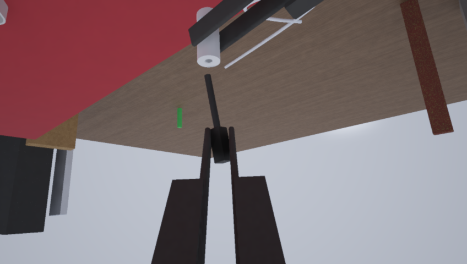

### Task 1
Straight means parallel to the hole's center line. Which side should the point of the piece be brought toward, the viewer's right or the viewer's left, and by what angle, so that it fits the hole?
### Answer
The viewer's right, 9°
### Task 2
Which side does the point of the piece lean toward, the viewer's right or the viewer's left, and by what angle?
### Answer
The viewer's left, 9°
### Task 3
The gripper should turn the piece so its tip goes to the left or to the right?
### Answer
So the tip goes to the right.
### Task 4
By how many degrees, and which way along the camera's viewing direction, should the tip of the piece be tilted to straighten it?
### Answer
3° away from the camera
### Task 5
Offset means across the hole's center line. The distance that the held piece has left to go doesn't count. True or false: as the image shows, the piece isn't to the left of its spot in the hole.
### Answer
False
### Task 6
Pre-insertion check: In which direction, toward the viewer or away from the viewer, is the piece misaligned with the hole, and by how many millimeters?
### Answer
Away from the viewer, 8.6 mm
